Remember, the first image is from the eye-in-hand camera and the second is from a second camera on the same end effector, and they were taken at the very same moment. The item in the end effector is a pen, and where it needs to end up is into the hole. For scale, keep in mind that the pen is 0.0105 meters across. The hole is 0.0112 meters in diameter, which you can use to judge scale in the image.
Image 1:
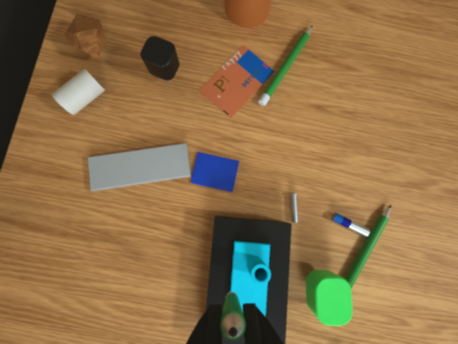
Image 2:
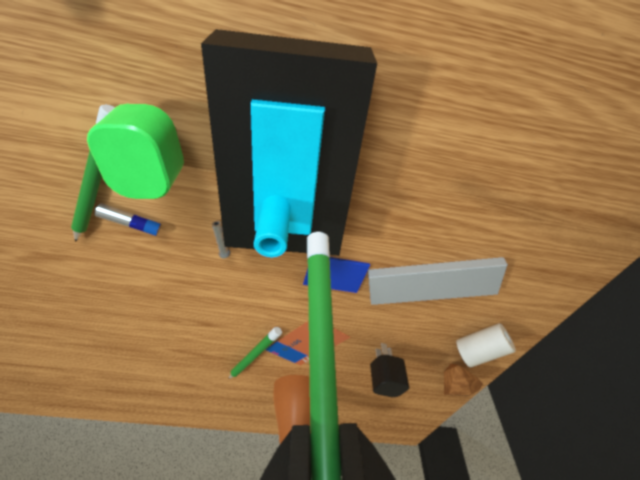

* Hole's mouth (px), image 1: (260, 274)
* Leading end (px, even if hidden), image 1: (231, 298)
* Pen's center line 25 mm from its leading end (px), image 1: (232, 301)
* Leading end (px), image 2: (317, 236)
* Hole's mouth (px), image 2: (270, 246)
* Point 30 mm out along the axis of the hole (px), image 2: (263, 288)
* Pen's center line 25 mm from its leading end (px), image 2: (319, 282)
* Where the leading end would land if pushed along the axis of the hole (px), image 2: (318, 224)
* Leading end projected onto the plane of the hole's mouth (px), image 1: (231, 294)
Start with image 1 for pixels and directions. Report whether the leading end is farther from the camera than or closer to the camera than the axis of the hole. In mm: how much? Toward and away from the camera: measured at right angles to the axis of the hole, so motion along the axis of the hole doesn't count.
7.1 mm farther
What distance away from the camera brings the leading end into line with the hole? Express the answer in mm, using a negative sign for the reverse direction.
-7.1
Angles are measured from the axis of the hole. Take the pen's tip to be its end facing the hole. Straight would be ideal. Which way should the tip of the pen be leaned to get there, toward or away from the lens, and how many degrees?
Toward the lens, 15°
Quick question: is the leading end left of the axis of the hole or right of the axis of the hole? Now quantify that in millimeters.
29.9 mm left
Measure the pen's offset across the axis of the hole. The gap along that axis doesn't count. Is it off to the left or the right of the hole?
left
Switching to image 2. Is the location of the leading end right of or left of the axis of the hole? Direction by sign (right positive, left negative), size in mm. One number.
24.2
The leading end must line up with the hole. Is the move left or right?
Left
